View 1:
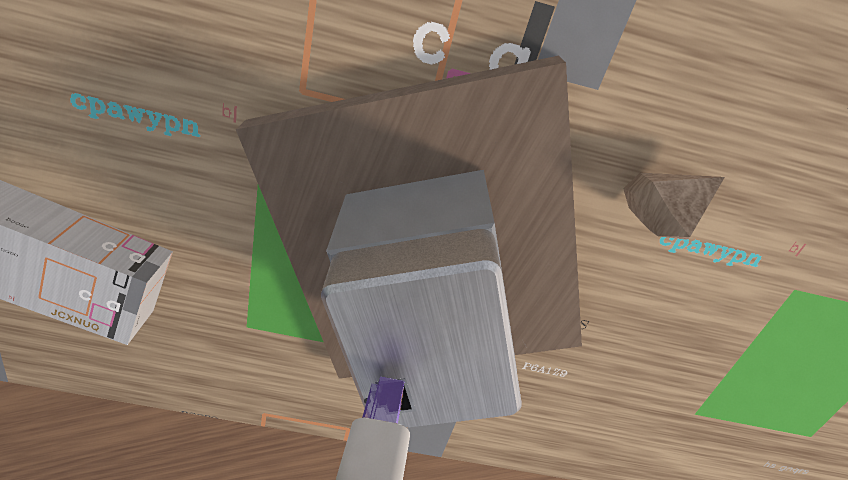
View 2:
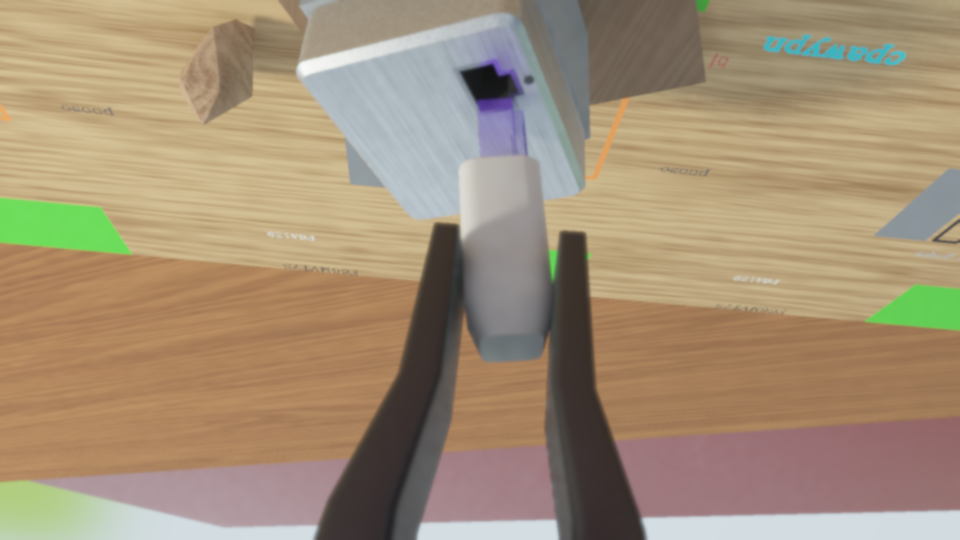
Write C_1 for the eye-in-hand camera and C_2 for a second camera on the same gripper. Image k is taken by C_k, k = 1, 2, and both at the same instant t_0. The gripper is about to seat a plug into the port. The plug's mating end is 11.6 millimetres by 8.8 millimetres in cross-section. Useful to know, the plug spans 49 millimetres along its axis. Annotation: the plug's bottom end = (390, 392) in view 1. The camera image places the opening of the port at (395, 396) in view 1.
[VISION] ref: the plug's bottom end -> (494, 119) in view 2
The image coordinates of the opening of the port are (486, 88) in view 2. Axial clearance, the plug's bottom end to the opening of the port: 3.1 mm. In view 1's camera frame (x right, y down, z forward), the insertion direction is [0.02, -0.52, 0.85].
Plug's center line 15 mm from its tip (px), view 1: (380, 439)
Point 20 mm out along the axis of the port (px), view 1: (390, 459)
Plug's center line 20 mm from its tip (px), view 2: (501, 203)
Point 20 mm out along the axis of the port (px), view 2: (481, 173)
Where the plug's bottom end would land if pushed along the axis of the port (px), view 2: (495, 107)
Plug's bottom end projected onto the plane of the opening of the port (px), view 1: (391, 383)

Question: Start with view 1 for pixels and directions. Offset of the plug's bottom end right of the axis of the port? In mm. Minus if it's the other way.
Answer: -1.5

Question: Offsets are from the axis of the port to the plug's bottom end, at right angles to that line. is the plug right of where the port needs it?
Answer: no

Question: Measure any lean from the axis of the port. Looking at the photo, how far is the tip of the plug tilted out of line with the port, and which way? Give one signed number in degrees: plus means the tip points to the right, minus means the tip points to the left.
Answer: 6°

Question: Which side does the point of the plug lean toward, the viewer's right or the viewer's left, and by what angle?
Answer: The viewer's right, 6°

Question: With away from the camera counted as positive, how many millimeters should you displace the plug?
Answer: 5.2 mm

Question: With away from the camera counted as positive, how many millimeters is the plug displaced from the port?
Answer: -5.2 mm

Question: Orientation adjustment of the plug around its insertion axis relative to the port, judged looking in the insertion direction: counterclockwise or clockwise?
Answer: counterclockwise

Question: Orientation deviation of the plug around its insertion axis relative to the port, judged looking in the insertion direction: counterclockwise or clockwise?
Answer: clockwise

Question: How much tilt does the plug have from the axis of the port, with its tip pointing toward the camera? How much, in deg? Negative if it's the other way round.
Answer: +1

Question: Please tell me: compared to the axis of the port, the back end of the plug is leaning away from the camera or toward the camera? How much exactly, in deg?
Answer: Away, 1°

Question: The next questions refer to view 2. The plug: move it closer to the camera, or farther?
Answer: Closer

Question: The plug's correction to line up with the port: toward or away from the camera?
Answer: Toward
